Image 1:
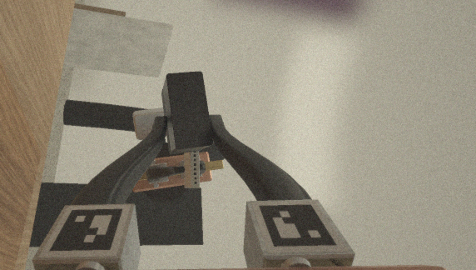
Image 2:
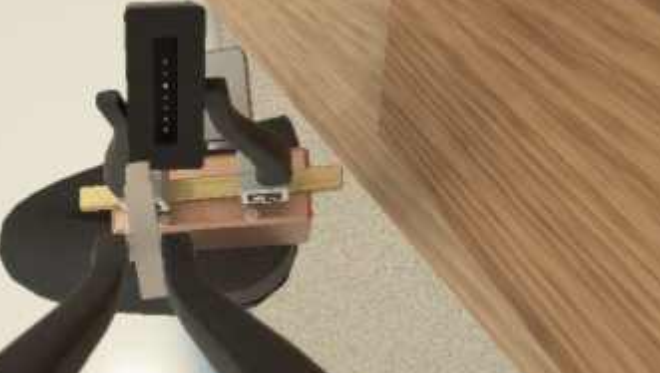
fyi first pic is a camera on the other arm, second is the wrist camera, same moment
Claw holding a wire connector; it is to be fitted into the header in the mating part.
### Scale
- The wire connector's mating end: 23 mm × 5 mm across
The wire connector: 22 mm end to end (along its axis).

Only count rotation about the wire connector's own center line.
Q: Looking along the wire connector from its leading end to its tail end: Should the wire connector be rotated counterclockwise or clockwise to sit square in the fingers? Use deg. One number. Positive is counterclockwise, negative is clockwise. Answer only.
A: 7
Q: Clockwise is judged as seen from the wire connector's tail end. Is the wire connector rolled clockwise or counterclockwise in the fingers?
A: Counterclockwise
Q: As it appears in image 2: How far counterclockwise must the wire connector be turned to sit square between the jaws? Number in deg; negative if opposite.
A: -7
